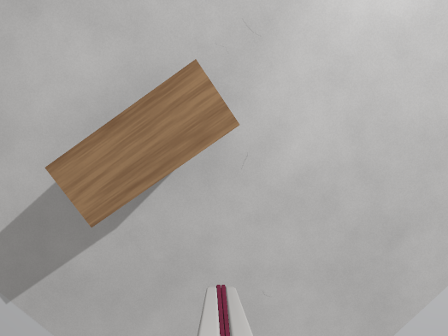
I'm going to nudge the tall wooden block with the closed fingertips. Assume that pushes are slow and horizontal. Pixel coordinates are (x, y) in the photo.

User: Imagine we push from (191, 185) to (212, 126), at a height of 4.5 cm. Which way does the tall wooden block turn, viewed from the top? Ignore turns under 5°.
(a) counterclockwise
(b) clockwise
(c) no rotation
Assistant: a
